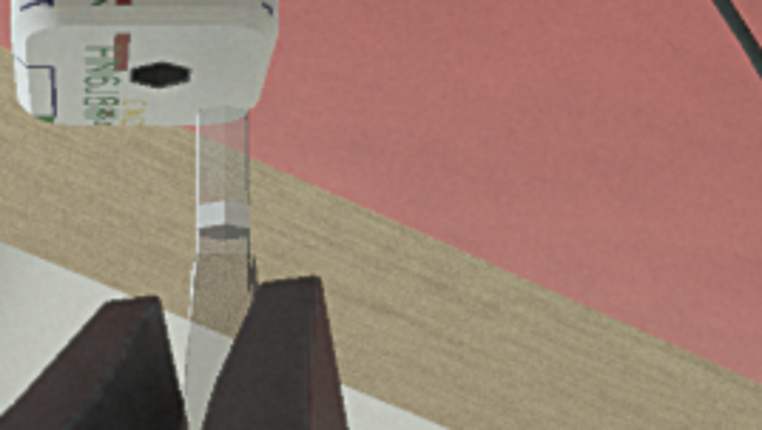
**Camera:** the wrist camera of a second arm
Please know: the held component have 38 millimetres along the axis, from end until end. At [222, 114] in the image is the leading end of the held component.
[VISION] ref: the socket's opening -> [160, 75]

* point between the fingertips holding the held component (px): [229, 387]
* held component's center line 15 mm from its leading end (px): [223, 257]
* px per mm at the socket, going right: 9.9
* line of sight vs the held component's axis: 68°
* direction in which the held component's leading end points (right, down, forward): [0.02, -0.97, 0.26]
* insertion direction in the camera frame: [0.00, -0.97, 0.26]
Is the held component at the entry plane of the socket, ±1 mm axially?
no
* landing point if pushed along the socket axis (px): [221, 78]
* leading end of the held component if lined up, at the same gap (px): [160, 111]
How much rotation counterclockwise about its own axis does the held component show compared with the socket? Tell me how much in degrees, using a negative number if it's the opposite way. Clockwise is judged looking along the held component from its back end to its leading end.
+1
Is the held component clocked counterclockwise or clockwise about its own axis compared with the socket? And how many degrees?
1° counterclockwise
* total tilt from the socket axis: 1°
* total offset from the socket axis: 0.63 cm
